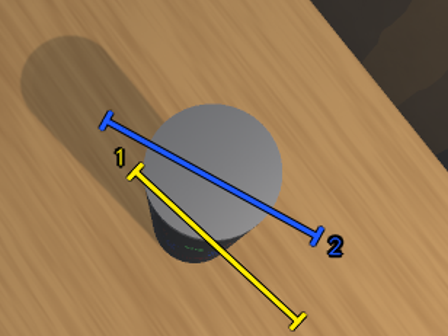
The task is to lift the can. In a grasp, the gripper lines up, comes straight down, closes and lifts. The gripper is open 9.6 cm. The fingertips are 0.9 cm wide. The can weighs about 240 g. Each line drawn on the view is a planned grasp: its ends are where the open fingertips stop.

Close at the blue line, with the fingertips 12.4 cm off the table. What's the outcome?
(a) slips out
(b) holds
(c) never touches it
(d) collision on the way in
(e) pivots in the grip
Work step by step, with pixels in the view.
Open fingertips: [106, 120] and [317, 236]
Way in: clear.
The fingers overlap it by 1.0 cm from their tips.
Width at the pads: 5.2 cm
Once gripped, the pads press on it head-on.
Weight: about 240 g
Center of mass: [201, 203], 0.1 cm horizontally from the middle of where it's gripped
The pads can hold that.
Answer: b
